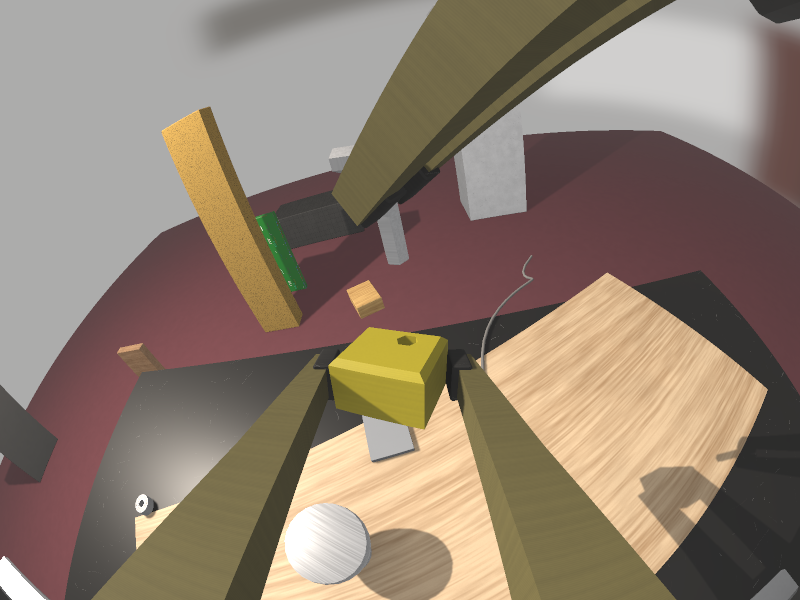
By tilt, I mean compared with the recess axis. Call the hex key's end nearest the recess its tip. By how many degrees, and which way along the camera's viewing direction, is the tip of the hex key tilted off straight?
20° away from the camera

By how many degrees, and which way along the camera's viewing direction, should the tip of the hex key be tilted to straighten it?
20° toward the camera

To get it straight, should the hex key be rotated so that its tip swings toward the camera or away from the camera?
Toward the camera

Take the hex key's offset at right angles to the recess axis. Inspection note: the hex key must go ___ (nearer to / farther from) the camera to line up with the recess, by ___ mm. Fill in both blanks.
Farther from, 4 mm

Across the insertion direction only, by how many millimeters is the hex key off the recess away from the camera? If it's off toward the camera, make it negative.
-4 mm

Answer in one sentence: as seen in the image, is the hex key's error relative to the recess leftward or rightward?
Its error is leftward.

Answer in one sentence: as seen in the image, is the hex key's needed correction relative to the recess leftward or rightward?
Its needed correction is rightward.

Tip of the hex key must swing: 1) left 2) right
1

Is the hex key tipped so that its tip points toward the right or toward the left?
Its tip points toward the right.

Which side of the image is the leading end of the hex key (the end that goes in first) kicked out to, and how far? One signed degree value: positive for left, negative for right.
-8°
